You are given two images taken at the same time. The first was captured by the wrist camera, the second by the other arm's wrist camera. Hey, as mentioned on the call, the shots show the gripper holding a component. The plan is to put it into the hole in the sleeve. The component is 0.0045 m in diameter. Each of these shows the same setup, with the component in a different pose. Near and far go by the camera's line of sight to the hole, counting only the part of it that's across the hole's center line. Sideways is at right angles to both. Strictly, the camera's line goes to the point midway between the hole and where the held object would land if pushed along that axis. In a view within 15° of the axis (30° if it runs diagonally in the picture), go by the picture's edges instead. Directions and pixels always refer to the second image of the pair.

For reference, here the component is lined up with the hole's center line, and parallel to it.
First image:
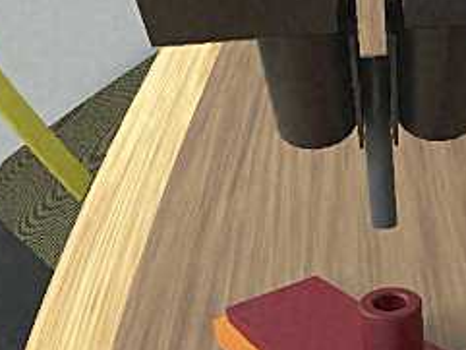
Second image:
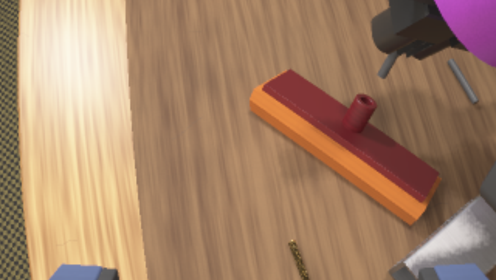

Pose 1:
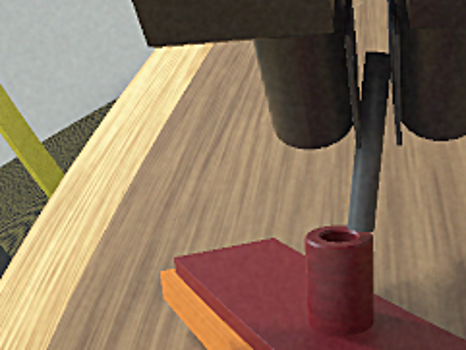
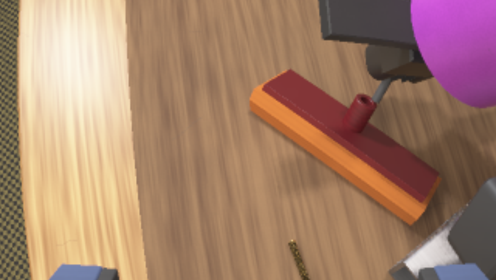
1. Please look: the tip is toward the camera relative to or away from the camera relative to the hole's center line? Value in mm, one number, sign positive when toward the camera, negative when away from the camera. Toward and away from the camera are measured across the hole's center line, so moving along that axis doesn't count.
-1.7
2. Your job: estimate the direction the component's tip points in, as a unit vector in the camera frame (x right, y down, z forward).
[-0.40, 0.76, 0.51]
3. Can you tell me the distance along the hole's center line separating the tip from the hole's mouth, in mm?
1.6 mm

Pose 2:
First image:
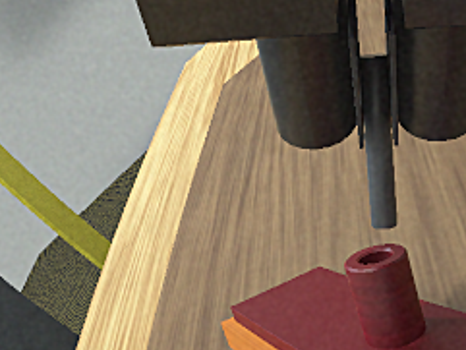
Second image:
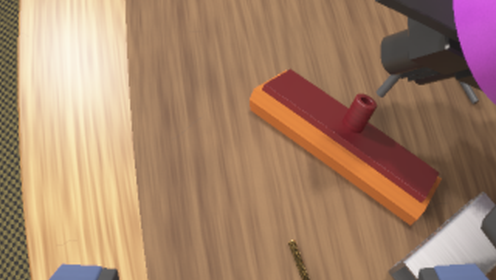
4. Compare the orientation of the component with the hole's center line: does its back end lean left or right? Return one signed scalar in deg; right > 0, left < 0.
10
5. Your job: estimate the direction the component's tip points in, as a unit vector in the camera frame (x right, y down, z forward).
[-0.52, 0.62, 0.59]
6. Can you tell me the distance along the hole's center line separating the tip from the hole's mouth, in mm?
6.1 mm

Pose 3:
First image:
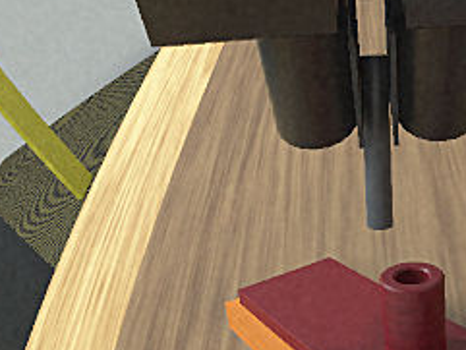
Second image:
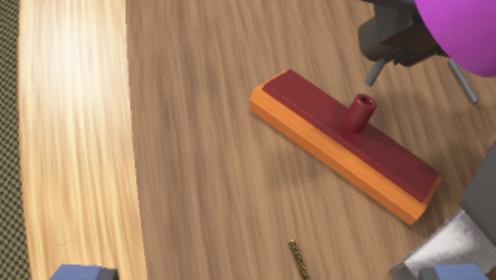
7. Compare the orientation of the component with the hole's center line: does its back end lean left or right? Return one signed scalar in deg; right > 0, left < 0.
1
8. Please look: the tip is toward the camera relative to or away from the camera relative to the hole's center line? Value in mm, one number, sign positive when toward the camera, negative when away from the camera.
3.4
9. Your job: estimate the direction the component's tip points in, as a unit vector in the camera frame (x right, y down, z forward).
[-0.37, 0.70, 0.61]
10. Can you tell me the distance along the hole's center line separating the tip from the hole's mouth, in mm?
10.2 mm

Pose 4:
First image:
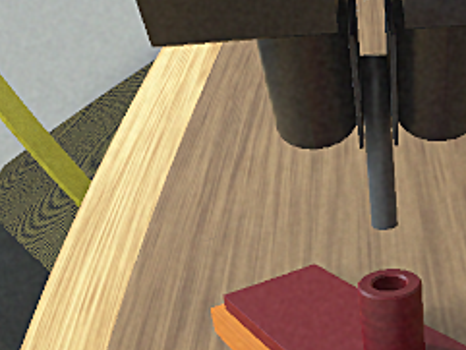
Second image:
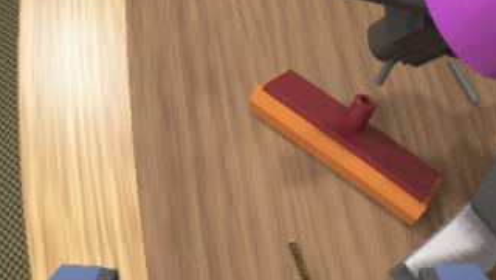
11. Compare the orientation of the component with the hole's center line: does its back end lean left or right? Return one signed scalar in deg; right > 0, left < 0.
0
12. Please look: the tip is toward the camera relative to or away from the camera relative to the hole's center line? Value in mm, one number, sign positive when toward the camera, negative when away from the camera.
0.4
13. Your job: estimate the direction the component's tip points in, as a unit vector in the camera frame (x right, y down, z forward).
[-0.35, 0.69, 0.63]
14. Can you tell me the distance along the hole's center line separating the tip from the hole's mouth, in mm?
11.5 mm
